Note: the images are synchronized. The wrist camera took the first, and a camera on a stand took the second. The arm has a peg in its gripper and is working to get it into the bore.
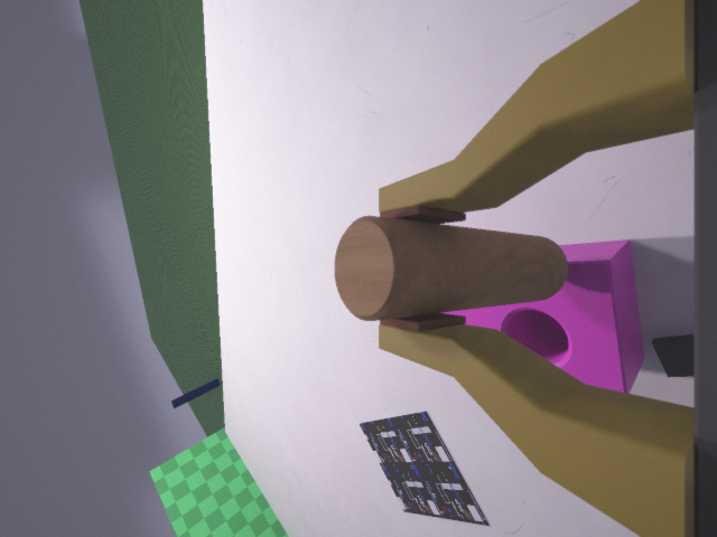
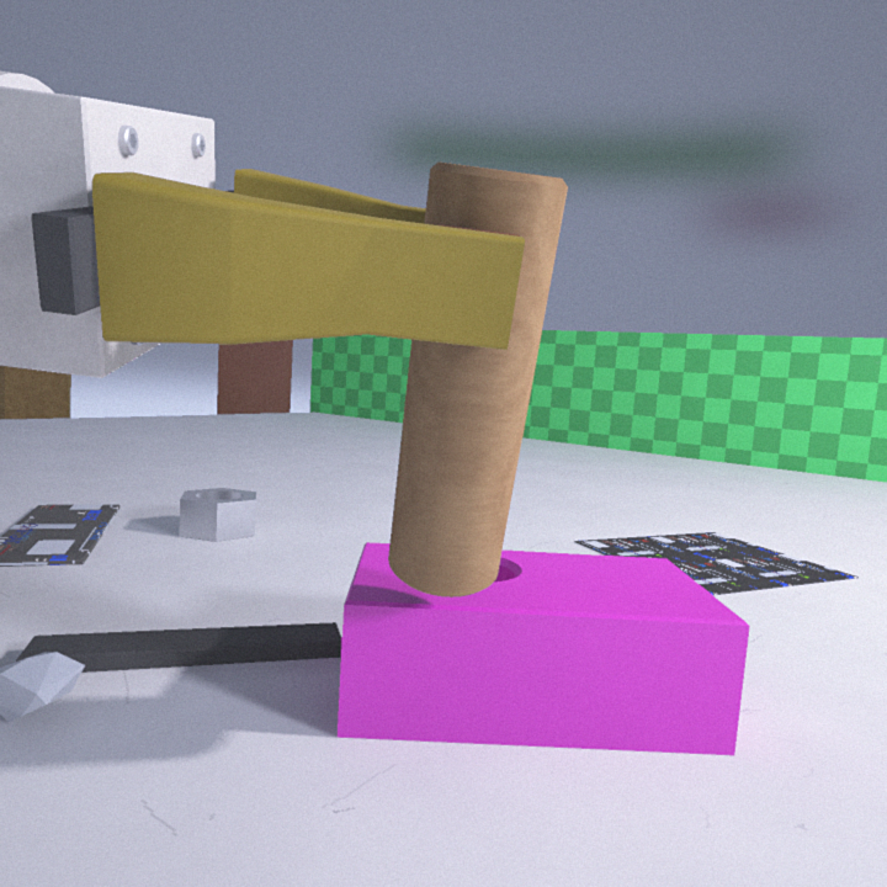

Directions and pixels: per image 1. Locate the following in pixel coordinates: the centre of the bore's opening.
x=534, y=339

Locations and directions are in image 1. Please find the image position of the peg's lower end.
x=534, y=268

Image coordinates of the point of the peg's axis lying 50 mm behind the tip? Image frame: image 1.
x=462, y=268

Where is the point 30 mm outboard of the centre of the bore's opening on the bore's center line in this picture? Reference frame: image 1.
x=506, y=367

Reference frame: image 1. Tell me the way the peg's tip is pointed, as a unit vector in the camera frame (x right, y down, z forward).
[0.79, 0.00, 0.61]

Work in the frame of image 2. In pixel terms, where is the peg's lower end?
x=442, y=567

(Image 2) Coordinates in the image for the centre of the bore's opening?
x=469, y=565

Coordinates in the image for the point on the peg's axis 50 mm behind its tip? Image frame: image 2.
x=469, y=379

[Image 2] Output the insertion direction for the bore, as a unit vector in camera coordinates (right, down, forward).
[-0.06, 0.99, 0.11]

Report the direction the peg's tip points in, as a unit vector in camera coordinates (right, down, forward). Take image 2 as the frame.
[-0.12, 0.92, 0.38]

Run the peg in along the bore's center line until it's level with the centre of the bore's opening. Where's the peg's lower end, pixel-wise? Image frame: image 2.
x=440, y=607

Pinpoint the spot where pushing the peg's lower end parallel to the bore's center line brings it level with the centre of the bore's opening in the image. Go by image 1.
x=543, y=262

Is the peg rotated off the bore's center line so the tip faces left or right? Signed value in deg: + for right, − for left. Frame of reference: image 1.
8

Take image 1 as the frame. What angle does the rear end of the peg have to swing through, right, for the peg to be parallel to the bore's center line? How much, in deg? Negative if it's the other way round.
8

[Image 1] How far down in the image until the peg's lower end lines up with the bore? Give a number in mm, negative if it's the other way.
39.4

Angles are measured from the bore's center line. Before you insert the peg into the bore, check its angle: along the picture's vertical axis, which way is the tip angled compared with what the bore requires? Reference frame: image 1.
Down

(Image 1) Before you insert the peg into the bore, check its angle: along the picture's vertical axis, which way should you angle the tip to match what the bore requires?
Up
